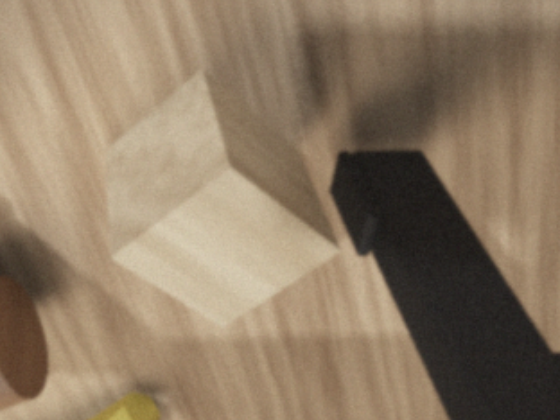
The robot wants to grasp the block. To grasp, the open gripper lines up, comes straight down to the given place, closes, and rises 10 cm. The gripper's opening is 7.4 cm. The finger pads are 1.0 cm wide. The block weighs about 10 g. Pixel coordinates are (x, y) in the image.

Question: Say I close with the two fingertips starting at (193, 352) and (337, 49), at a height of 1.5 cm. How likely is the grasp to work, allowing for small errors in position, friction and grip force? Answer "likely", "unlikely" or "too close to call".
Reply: too close to call
